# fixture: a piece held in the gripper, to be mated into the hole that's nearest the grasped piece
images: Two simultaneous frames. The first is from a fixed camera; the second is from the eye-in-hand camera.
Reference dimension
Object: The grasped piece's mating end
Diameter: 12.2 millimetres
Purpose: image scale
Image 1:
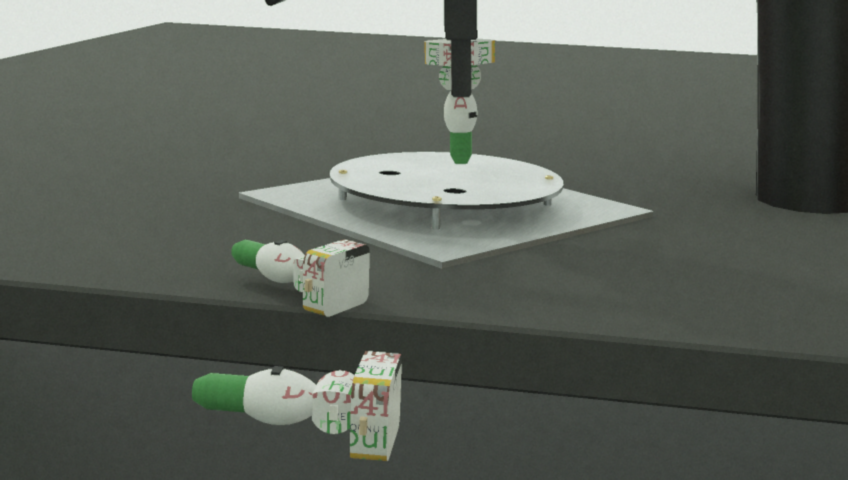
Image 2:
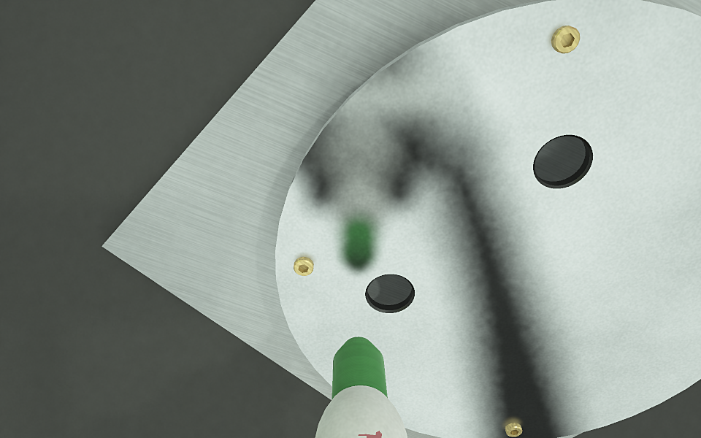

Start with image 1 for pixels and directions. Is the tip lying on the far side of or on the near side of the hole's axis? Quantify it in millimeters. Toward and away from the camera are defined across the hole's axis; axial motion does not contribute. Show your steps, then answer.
Image 1: tip at (461, 163), hole at (454, 190)
Image 2: tip at (357, 348), hole at (390, 294)
Let g be the gap along the axis, d the offset away from image 1's camera, and s the offset to the right in image 1
s ≈ 2.7 mm
In image 1 it looks 15.4 mm out along the axis: 0.97 g + 0.23 d = 15.4
In image 2 it looks -9.1 mm across the axis (right is positive): 0.99 d - 0.11 s = -9.1
Solving: g = 18.0 mm, d = -8.9 mm
So: near side, 8.9 mm
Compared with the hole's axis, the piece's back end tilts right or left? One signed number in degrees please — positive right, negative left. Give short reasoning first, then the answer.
Tip at (461, 163)
30 mm back along its center line: (460, 109)
If it were straight, that would be at (463, 109)
The difference has a component of 3.2 px left
At about 1.82 px/mm, that's 3.2 / 1.82 = 1.8 mm
Its back end leans asin(1.8 / 30) = 3° that way, so its tip points right
So: -3
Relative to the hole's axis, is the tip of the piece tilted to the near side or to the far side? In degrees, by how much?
near side, 1°
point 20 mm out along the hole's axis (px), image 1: (456, 156)
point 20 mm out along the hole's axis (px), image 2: (394, 346)
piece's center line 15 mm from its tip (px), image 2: (359, 394)
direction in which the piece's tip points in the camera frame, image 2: [-0.01, -0.45, 0.90]
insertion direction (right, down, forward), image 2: [0.01, -0.50, 0.87]
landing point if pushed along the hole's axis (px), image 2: (357, 301)
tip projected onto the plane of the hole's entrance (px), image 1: (459, 194)
